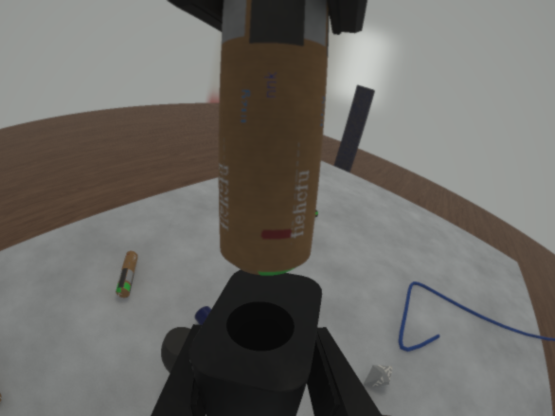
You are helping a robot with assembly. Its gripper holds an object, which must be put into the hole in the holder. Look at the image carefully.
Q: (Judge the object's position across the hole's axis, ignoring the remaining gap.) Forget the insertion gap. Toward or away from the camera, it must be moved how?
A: Away from the camera
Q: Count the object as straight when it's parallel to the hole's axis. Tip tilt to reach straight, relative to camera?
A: 4° away from the camera.
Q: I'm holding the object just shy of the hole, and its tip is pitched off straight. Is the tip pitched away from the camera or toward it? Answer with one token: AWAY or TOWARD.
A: TOWARD
